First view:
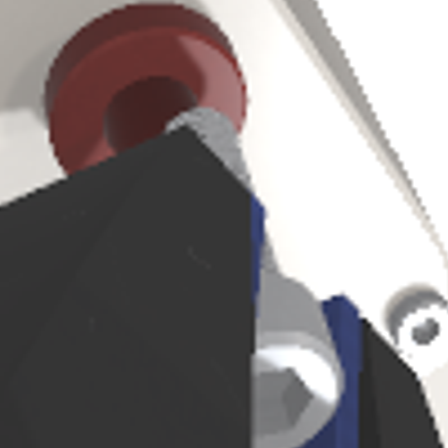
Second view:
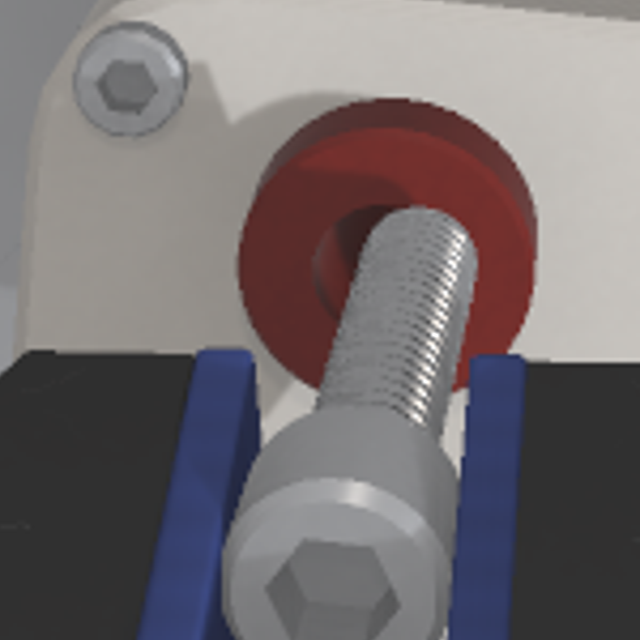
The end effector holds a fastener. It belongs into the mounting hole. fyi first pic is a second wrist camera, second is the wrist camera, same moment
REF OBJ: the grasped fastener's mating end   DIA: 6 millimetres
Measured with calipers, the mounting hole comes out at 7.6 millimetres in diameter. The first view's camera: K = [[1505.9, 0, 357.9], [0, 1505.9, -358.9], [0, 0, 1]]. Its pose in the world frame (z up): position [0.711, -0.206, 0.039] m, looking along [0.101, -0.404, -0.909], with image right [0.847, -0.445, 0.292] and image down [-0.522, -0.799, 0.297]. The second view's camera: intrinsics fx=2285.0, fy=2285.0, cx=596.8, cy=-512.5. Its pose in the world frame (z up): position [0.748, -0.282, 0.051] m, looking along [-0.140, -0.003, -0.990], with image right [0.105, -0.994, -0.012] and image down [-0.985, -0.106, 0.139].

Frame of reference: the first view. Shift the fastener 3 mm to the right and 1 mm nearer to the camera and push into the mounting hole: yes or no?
No. That move goes the wrong way. Shift the fastener 3 mm to the left and 1 mm nearer to the camera. Then push it straight in.
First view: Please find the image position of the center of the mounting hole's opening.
[151, 118]
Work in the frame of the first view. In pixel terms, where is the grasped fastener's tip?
[197, 140]
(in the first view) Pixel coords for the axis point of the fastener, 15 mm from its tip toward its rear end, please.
[233, 270]
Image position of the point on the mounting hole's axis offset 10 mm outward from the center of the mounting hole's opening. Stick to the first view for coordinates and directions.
[174, 200]
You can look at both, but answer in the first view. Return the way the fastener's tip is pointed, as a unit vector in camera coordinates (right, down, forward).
[-0.26, -0.28, 0.93]
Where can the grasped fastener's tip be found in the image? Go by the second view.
[420, 259]
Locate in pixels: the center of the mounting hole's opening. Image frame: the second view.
[385, 273]
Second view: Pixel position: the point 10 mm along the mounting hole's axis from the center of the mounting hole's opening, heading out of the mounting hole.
[363, 373]
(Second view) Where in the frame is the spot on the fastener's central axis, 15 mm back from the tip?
[377, 425]
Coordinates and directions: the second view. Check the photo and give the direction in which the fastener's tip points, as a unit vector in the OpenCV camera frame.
[0.05, -0.15, 0.99]
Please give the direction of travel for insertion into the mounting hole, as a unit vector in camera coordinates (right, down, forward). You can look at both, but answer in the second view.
[0.01, -0.14, 0.99]
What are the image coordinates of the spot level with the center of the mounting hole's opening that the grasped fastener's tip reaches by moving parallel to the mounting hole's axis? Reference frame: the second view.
[425, 231]
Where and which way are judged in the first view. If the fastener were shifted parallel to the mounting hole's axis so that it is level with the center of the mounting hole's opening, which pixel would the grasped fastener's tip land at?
[190, 117]
